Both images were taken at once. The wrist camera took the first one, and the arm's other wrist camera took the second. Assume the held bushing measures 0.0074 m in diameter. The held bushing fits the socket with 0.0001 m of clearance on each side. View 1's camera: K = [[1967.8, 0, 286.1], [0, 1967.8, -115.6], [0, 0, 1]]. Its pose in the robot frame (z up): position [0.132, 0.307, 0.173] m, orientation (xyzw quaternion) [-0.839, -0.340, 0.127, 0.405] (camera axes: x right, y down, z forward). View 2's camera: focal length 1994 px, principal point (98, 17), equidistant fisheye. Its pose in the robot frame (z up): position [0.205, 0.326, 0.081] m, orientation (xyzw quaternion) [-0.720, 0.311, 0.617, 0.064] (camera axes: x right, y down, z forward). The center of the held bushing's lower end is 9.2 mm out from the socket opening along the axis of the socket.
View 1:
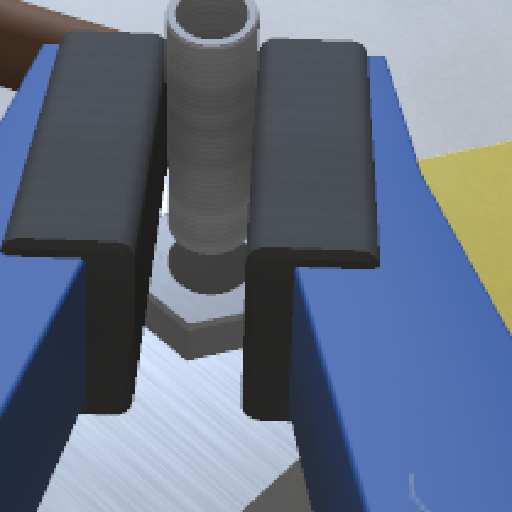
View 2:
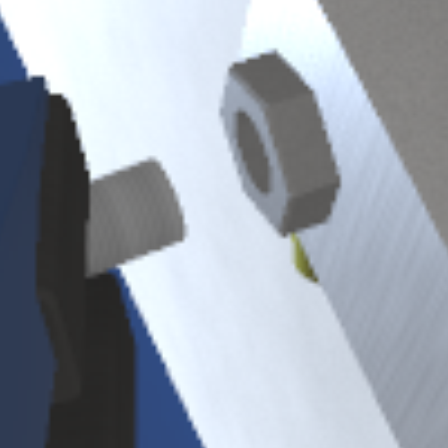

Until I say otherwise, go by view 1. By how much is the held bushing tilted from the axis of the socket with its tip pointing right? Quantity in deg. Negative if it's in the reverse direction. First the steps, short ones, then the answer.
Tip at (210, 220)
20 mm back along its center line: (211, 58)
If it were straight, that would be at (220, 56)
The difference has a component of 8.2 px left
At about 12.53 px/mm, that's 8.2 / 12.53 = 0.7 mm
Its rear end leans asin(0.7 / 20) = 2° that way, so its tip points right
Final answer: +2

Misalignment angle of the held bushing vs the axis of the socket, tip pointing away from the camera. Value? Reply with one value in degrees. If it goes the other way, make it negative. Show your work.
If it were straight, the held bushing would be seen about 40° from end-on
It's seen about 40° from end-on
Its rear end leans 40 - 40 = 0°
Final answer: 0

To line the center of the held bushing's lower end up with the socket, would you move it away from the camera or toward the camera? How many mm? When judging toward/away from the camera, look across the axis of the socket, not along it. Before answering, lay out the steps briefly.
View 1: tip at (210, 220), socket at (209, 260)
View 2: tip at (166, 199), socket at (253, 152)
Let g be the gap along the axis, d the offset away from view 1's camera, and s the offset to the right in view 1
s ≈ -0.1 mm
In view 1 it looks 3.4 mm out along the axis: 0.63 g + 0.77 d = 3.4
In view 2 it looks 8.0 mm out along the axis: 0.96 g + 0.26 d - 0.12 s = 8.0
Solving: g = 9.2 mm, d = -3.1 mm
Final answer: 3.1 mm away
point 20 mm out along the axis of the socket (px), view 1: (218, 107)
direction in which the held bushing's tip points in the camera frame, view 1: [-0.03, 0.76, 0.65]
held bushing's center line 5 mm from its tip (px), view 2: (111, 220)
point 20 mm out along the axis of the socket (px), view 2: (33, 226)
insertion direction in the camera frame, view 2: [0.93, -0.29, 0.23]
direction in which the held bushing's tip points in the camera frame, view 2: [0.92, -0.33, 0.24]
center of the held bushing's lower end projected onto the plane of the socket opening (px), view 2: (266, 165)
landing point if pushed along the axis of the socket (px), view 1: (207, 287)

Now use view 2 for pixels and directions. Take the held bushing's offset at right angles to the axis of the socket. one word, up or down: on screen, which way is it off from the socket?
down

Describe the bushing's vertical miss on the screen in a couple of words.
Too far down
